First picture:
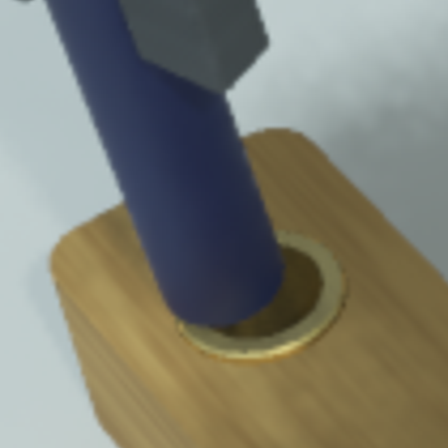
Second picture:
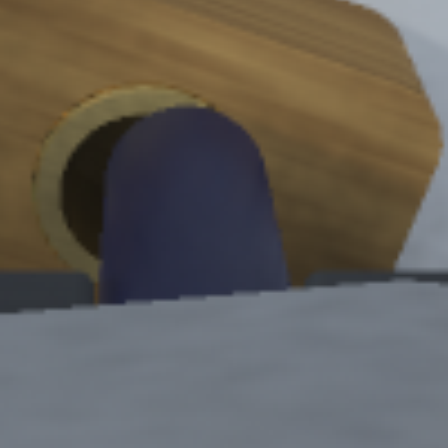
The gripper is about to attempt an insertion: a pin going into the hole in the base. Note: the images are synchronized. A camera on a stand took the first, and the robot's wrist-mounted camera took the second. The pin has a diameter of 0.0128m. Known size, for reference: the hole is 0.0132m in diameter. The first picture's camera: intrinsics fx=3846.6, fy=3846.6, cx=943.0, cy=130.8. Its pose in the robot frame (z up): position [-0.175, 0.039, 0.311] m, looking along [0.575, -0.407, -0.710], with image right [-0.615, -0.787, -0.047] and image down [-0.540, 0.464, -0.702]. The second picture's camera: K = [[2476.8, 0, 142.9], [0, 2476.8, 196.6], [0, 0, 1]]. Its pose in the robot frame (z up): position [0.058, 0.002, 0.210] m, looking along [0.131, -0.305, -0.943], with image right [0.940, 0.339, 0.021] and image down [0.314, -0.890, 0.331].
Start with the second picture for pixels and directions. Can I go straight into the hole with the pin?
No. Swing the pin's rear end 6° to the far side, pivoting on its tip. Move the pin 3.5 mm left and 0.9 mm to the far side. Then push it straight in.
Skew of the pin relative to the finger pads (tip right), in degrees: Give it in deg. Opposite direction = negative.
0
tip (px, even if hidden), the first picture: [224, 281]
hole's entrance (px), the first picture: [258, 290]
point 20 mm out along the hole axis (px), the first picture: [223, 153]
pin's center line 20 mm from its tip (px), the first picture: [178, 158]
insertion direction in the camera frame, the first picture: [0.05, 0.70, 0.71]
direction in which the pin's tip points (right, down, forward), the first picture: [0.08, 0.63, 0.77]
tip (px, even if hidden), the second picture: [186, 182]
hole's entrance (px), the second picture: [143, 194]
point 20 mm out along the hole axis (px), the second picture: [148, 286]
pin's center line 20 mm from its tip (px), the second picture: [190, 248]
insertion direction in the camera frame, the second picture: [-0.02, -0.33, 0.94]
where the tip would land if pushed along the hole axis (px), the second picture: [185, 179]
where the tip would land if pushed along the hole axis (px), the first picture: [225, 286]
